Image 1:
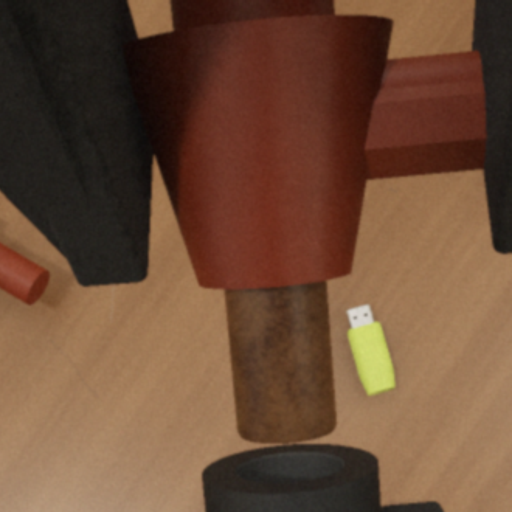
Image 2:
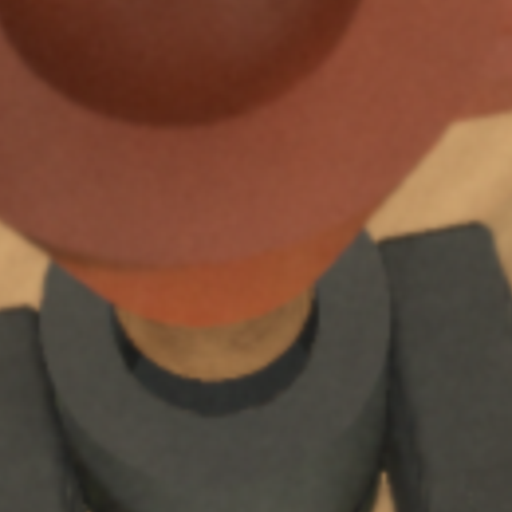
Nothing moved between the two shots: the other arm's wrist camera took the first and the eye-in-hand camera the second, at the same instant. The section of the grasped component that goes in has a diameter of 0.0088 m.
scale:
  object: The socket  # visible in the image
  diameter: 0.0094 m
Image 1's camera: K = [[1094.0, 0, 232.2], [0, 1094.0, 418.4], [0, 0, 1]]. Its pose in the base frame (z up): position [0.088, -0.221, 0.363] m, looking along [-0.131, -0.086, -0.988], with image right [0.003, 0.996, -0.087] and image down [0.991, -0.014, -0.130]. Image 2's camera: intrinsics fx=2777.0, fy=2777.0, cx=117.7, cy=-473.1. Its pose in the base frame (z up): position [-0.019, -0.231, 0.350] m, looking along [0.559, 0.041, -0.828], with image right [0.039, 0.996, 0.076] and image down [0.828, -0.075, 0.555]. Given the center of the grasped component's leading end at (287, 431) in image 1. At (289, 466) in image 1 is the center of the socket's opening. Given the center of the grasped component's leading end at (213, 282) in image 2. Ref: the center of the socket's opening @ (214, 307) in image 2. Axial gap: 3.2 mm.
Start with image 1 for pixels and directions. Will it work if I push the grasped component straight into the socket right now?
Yes. It's lined up and straight, so guide it straight in.
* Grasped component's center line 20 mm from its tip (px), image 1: (268, 201)
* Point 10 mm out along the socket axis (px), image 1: (280, 356)
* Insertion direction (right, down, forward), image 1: [0.09, 0.97, 0.23]
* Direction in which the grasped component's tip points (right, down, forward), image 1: [0.09, 0.97, 0.23]
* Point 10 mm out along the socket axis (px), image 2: (205, 226)
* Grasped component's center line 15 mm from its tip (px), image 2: (198, 150)
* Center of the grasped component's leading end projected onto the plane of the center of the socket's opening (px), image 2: (215, 307)
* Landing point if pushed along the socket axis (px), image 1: (290, 466)
